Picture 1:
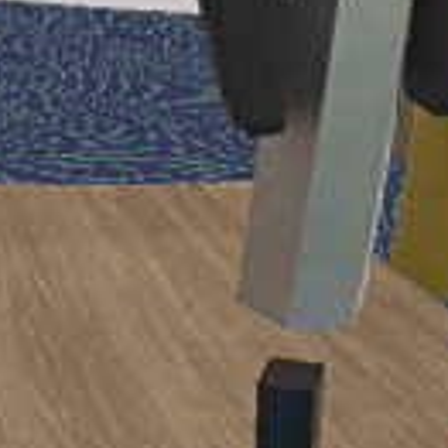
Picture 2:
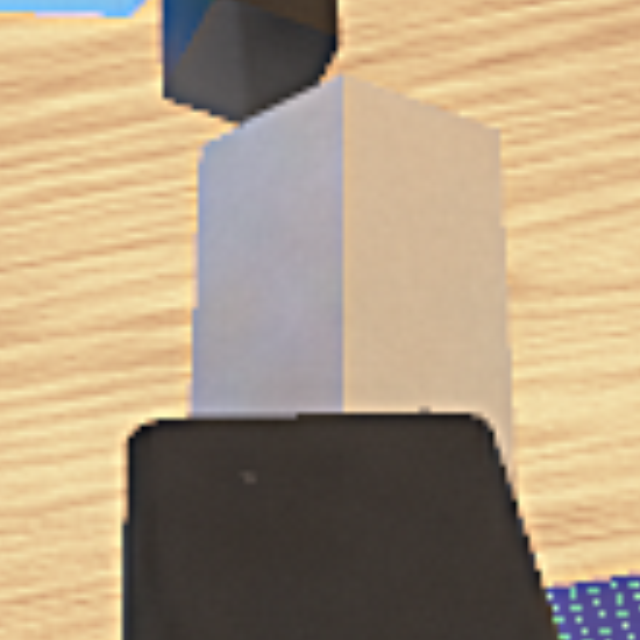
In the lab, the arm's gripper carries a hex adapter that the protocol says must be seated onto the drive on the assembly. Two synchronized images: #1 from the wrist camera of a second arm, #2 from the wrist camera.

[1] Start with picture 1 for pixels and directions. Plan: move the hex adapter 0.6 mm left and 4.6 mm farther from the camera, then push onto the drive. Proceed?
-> No. That move goes the wrong way. Swing the hex adapter's back end 6° left, pivoting on its leading end. Shift the hex adapter 0.6 mm left and 4.6 mm closer to the camera. Then slide it straight on.
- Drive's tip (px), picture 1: (291, 373)
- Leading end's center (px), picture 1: (300, 301)
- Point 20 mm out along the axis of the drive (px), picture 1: (298, 214)
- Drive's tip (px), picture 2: (251, 68)
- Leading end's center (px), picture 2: (354, 194)
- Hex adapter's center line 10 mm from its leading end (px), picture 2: (355, 361)
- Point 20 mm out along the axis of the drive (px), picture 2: (268, 362)
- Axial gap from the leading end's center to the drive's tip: 7.1 mm
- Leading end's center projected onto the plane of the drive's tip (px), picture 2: (345, 96)
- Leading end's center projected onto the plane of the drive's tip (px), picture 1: (298, 353)
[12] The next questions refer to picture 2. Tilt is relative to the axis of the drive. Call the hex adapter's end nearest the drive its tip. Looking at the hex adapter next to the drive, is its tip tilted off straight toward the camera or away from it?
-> Its tip is tilted off toward the camera.
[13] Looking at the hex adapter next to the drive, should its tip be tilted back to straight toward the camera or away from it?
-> Its tip should be tilted back away from the camera.
